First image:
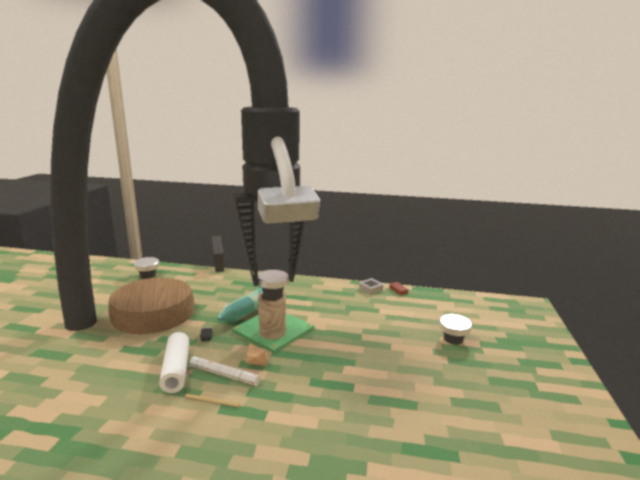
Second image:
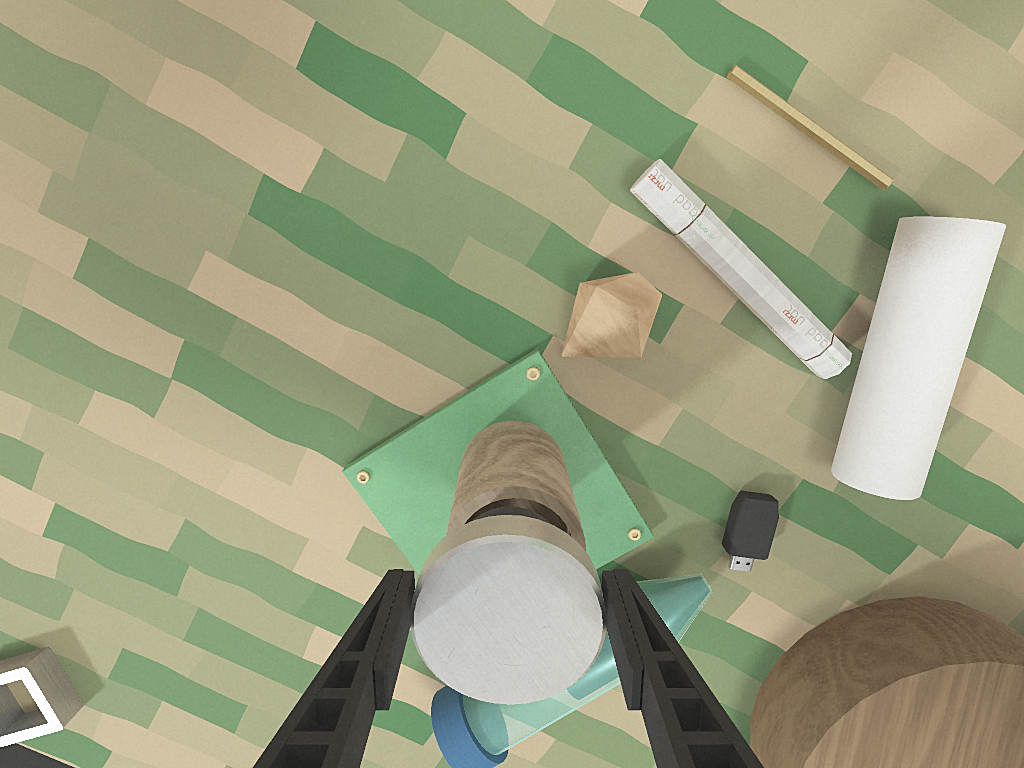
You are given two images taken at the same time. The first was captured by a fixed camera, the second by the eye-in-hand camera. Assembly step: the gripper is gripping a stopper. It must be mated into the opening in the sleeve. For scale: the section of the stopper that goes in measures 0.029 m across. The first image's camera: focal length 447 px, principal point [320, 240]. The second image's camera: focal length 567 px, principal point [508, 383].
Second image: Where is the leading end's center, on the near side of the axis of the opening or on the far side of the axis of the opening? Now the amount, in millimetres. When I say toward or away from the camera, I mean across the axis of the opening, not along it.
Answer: 0.5 mm to the near side

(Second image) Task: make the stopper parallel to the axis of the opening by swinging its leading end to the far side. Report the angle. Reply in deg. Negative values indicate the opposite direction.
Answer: 1

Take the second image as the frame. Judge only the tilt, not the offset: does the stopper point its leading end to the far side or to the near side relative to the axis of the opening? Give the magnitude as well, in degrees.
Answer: 1° to the near side

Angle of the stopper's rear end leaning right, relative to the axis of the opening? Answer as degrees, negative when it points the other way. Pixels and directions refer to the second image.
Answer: -1
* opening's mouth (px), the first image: [272, 295]
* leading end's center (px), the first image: [272, 294]
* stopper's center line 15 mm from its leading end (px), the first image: [272, 284]
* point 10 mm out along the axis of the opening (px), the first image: [271, 288]
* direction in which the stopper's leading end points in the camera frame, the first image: [-0.04, 0.95, 0.31]
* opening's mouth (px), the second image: [514, 552]
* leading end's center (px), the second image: [510, 554]
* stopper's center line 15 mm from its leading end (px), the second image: [509, 590]
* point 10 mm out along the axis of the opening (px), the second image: [515, 575]
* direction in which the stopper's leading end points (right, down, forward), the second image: [0.02, -0.25, 0.97]
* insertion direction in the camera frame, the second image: [0.00, -0.24, 0.97]
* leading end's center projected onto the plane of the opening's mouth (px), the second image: [510, 551]
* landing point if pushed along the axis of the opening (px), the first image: [272, 295]
